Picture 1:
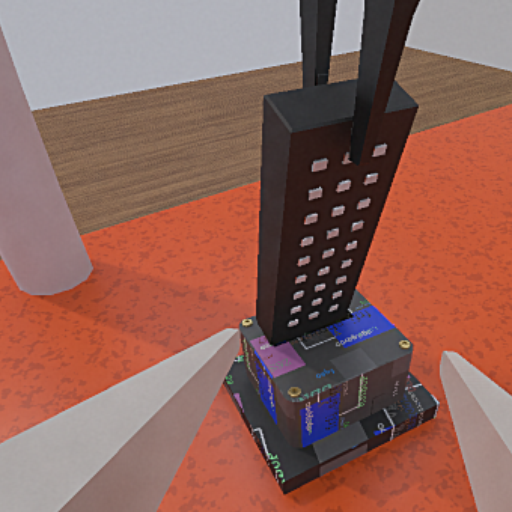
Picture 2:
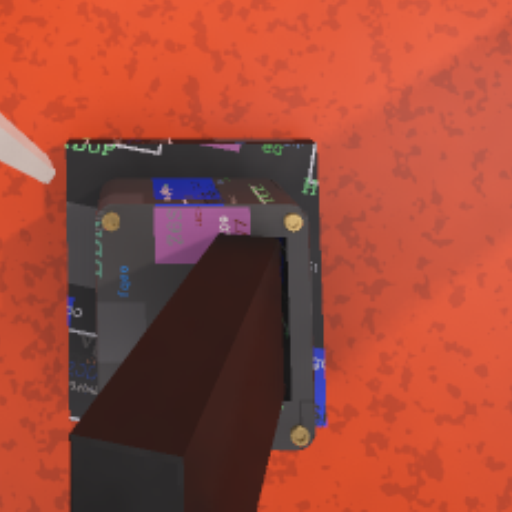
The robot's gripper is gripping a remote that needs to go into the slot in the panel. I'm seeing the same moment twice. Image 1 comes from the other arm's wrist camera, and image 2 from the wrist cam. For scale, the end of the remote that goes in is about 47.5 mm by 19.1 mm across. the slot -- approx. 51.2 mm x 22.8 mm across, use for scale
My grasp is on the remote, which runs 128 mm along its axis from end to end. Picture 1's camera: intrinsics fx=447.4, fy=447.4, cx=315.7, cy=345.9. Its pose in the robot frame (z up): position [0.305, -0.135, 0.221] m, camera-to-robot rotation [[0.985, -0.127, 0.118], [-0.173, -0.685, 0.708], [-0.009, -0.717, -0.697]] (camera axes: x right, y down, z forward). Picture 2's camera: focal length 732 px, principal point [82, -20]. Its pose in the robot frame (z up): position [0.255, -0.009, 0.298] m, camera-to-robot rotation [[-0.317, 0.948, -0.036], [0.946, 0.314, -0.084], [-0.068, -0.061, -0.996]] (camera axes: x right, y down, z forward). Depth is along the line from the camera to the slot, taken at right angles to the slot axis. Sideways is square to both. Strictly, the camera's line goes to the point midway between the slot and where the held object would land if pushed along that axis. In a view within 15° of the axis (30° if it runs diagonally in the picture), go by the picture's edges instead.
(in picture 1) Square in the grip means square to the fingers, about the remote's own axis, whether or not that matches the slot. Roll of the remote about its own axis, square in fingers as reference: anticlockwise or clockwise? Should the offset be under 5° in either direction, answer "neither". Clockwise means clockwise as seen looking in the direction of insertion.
neither

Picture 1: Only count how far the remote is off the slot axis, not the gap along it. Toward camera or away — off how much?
2 mm toward the camera.

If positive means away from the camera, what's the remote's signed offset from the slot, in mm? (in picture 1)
-2 mm

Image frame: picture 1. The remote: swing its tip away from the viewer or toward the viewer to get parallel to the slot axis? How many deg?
toward, 16°
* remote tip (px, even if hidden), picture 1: [301, 318]
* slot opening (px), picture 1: [306, 319]
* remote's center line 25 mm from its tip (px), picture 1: [306, 292]
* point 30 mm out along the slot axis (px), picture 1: [304, 276]
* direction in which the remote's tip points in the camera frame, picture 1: [-0.13, 0.50, 0.86]
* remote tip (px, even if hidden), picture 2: [251, 311]
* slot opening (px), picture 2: [253, 318]
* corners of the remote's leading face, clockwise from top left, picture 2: [221, 234], [277, 239], [282, 390], [225, 381]
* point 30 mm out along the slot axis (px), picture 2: [271, 361]
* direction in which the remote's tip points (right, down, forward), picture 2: [0.37, 0.06, 0.93]
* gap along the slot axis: 3 mm
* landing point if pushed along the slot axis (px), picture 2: [249, 307]
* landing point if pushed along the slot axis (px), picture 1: [301, 322]
